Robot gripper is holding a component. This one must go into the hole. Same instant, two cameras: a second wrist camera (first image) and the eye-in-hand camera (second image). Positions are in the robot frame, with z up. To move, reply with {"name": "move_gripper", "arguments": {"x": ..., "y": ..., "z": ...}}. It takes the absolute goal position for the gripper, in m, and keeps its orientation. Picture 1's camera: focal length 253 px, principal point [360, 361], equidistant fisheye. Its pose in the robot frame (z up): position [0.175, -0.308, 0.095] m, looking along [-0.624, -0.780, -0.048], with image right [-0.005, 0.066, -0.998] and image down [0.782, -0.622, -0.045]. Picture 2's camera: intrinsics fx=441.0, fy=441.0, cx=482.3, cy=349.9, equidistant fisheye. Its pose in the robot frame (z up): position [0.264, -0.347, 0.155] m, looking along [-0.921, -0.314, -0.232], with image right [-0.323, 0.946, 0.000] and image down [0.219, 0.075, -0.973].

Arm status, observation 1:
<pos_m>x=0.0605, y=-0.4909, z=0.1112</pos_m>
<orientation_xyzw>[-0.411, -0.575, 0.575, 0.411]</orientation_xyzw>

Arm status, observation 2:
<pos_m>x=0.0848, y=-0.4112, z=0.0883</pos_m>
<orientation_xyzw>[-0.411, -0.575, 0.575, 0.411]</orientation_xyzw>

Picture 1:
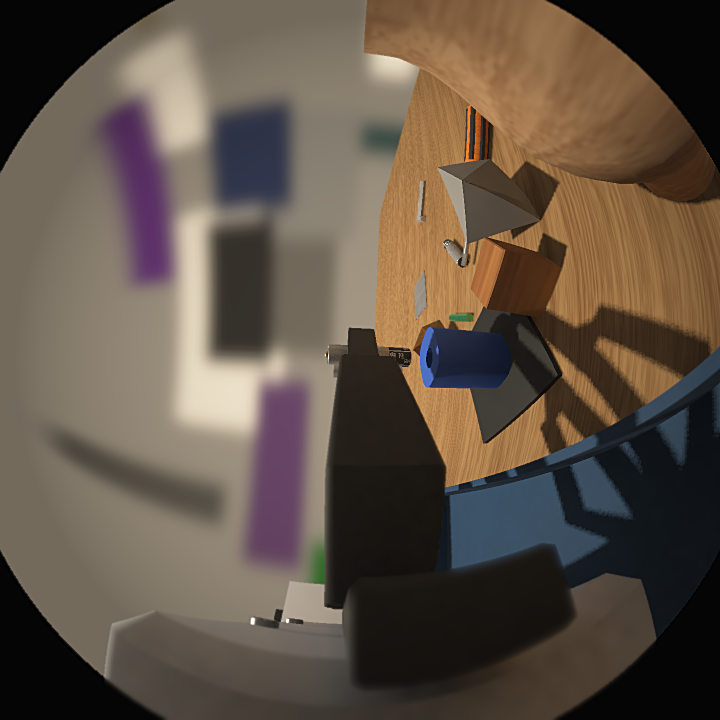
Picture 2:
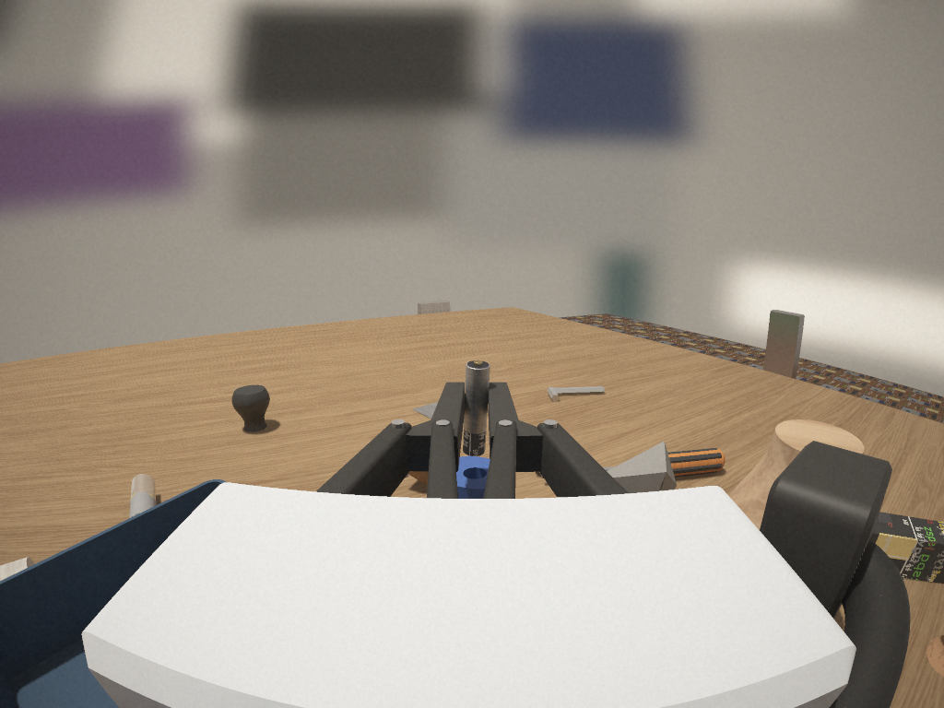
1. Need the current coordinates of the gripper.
x=0.0848, y=-0.4112, z=0.0883
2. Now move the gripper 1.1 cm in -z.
{"name": "move_gripper", "arguments": {"x": 0.0848, "y": -0.4112, "z": 0.0773}}
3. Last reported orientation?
[-0.411, -0.575, 0.575, 0.411]
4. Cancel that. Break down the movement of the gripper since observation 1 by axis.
x=0.0243, y=0.0797, z=-0.0229
